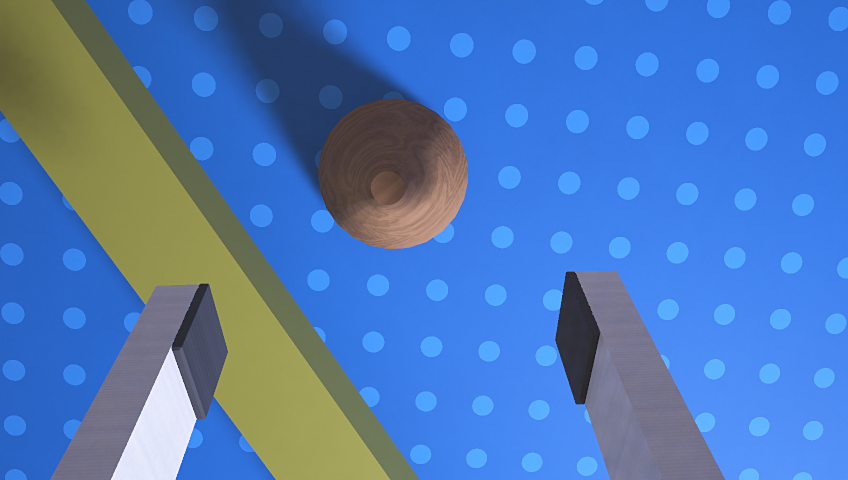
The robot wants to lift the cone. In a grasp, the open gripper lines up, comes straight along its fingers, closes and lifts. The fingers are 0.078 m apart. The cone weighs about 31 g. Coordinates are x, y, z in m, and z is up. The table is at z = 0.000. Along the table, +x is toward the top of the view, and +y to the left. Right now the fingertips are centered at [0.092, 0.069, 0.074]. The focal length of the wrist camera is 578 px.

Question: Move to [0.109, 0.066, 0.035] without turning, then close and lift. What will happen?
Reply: It's held firmly, and lifts cleanly.
